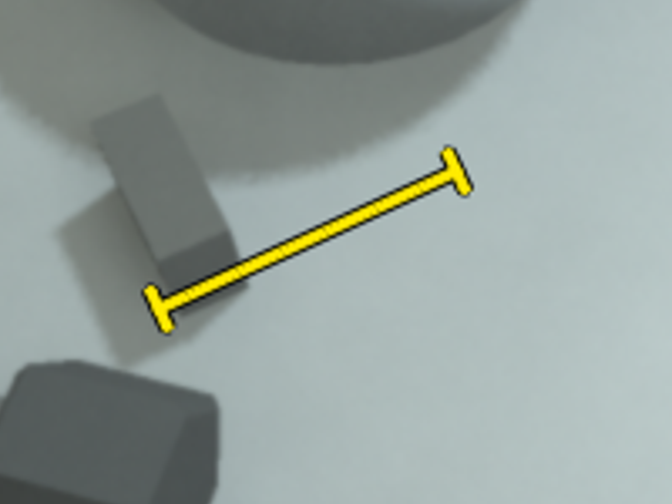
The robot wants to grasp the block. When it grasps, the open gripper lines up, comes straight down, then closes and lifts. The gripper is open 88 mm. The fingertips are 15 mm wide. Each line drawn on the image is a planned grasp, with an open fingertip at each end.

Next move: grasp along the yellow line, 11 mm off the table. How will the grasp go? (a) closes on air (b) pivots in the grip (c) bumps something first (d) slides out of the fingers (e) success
d
